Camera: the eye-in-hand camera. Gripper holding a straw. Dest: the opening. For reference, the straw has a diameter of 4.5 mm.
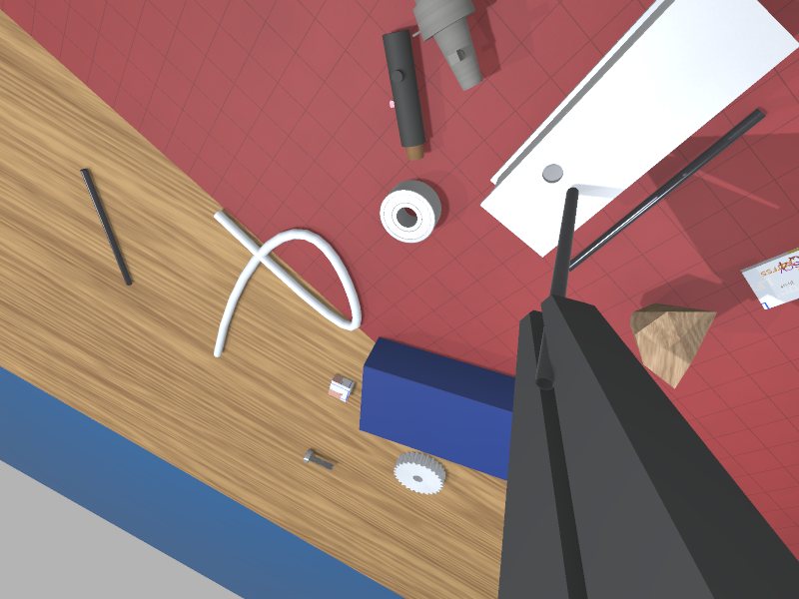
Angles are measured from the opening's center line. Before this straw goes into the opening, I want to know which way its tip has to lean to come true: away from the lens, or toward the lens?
Away from the lens

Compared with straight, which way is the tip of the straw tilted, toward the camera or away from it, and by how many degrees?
Toward the camera, 6°

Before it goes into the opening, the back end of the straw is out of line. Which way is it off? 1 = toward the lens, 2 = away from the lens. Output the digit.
2

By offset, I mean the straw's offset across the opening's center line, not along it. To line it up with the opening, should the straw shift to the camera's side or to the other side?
the camera's side

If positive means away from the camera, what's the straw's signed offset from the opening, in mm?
+6.9 mm

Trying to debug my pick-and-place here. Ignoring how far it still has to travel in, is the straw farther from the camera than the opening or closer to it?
Farther

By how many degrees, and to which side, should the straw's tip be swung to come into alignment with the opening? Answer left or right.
4 degrees, left

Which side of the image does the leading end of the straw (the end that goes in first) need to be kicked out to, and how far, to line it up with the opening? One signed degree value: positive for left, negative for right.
4°

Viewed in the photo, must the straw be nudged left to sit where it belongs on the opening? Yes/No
Yes

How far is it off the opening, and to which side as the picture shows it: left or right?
7.5 mm to the right
